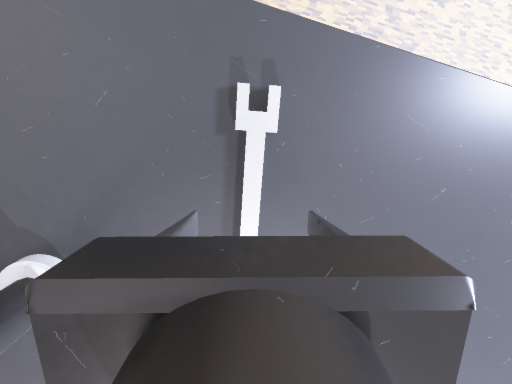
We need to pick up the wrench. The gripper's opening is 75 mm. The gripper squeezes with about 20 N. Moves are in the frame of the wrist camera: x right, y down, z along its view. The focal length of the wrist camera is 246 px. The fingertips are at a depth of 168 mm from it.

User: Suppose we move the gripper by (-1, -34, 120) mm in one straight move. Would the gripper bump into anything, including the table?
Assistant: Yes

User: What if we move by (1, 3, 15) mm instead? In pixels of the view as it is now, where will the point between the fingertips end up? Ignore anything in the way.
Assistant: (254, 222)

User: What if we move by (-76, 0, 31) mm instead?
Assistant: (159, 217)

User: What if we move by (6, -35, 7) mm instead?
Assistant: (261, 171)

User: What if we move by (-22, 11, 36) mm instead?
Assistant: (227, 229)
